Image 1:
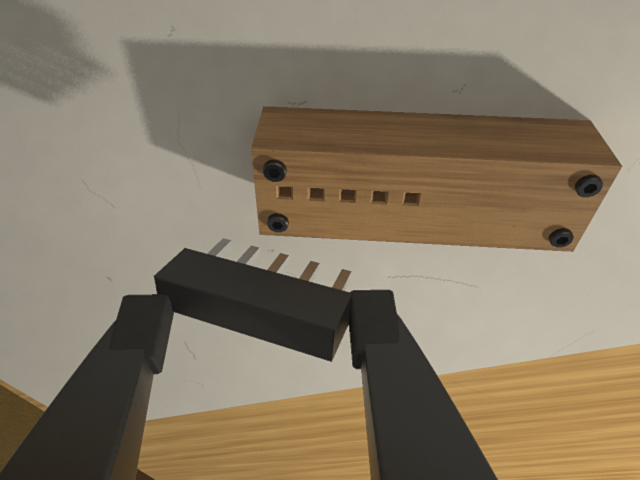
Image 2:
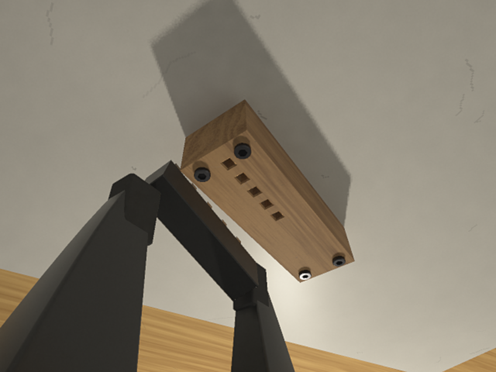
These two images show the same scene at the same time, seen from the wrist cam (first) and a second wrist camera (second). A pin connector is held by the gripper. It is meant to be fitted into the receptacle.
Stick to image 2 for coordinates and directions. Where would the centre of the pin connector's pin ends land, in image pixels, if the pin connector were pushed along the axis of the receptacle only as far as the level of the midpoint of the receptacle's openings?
(208, 178)
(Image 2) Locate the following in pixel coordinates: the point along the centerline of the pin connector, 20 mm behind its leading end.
(201, 236)
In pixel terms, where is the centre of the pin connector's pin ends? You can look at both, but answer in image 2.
(207, 205)
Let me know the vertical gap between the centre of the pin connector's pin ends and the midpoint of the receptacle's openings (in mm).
13.6 mm
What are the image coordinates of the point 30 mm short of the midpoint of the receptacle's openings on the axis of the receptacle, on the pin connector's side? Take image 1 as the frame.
(345, 287)
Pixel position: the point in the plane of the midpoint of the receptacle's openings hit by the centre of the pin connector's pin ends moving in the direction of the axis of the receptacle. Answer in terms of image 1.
(290, 221)
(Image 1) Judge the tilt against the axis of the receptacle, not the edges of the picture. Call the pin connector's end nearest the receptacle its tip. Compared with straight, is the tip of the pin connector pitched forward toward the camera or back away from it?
The tip is pitched back away from the camera.
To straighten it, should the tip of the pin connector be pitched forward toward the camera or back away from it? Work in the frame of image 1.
The tip should be pitched forward toward the camera.
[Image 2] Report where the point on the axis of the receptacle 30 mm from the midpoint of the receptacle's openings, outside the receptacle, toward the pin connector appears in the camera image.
(259, 258)
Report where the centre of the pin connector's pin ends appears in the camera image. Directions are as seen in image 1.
(284, 257)
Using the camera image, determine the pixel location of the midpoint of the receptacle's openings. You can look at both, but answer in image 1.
(347, 196)
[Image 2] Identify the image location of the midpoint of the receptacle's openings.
(254, 191)
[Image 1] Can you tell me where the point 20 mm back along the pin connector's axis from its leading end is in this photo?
(247, 307)
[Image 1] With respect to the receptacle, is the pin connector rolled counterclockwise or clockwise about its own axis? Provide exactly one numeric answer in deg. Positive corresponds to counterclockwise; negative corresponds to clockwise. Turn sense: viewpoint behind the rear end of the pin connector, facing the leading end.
0
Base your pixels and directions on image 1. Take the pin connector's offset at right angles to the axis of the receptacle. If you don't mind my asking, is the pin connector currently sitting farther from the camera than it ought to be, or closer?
farther
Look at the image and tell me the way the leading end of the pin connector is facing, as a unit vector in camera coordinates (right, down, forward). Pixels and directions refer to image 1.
[0.35, -0.50, 0.79]
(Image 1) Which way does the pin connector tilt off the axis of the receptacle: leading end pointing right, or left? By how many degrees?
right, 17°
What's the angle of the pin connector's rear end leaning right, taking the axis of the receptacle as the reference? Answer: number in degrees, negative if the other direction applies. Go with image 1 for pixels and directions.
-17
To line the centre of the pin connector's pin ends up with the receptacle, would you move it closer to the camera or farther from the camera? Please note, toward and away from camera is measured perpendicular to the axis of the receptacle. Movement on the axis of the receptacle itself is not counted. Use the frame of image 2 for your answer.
farther
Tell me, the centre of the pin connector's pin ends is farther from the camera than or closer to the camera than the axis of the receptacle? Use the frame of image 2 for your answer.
closer
